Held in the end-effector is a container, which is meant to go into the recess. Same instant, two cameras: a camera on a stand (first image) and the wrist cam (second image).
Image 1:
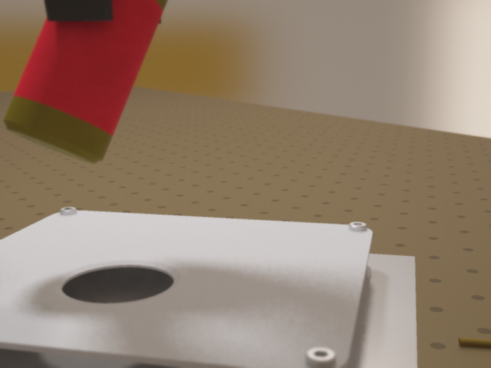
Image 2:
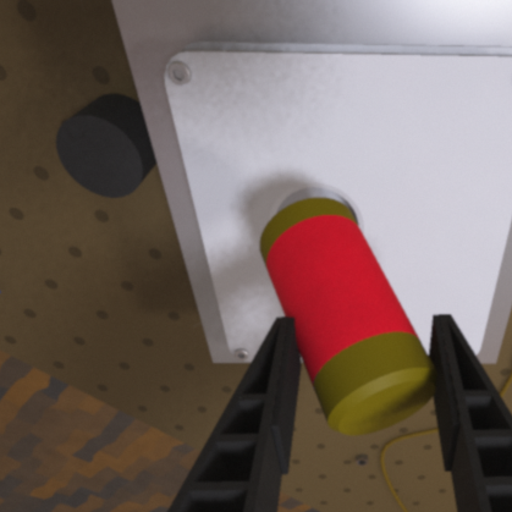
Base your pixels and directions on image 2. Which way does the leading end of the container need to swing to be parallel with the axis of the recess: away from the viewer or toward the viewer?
away

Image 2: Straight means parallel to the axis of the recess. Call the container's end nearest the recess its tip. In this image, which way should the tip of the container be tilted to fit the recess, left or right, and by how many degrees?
Right, 25 degrees

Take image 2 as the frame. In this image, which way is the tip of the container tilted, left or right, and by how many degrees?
Left, 25 degrees

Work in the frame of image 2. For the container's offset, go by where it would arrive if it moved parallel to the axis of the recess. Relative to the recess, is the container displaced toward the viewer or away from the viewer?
Toward the viewer

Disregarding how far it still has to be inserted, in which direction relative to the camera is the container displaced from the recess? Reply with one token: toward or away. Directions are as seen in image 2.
toward
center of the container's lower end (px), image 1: (51, 147)
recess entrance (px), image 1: (118, 279)
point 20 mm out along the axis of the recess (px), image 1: (115, 212)
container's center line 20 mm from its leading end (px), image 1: (78, 82)
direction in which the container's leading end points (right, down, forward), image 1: [-0.35, 0.93, -0.11]
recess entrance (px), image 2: (316, 229)
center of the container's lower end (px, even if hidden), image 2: (306, 233)
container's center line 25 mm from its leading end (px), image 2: (335, 297)
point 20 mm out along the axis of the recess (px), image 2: (313, 257)
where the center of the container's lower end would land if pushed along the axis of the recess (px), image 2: (314, 180)
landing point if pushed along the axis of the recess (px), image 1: (60, 275)

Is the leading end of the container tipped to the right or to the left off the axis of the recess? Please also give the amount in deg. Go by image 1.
25° left

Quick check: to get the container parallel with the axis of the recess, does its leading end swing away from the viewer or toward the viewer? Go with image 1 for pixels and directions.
away

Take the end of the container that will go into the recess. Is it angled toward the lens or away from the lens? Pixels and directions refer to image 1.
Toward the lens
